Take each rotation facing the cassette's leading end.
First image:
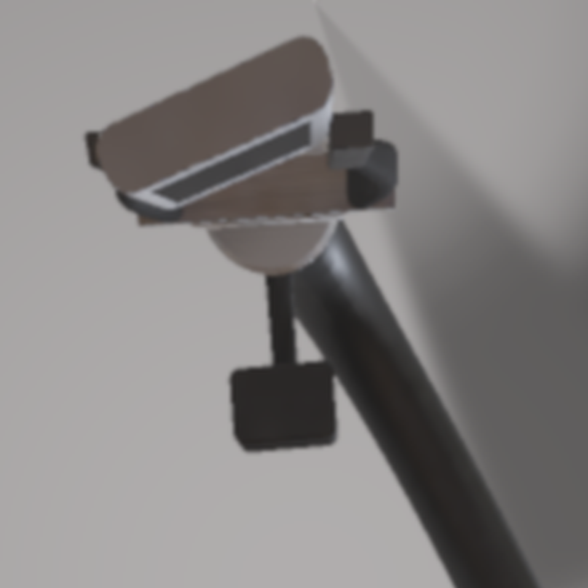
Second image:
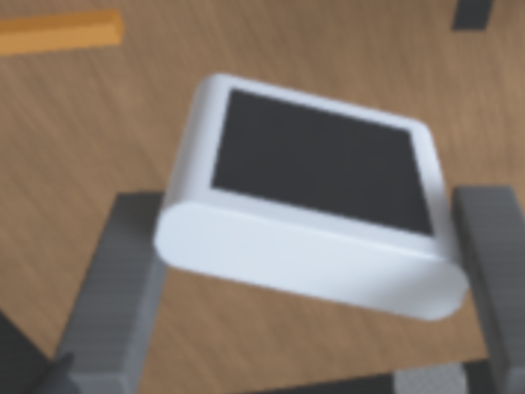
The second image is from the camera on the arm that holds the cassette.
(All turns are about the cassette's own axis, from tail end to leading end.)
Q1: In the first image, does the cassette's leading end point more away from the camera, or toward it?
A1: Toward
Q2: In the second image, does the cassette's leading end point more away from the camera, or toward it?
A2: Away
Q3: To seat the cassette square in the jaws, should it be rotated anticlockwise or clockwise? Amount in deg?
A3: 16.7 deg clockwise
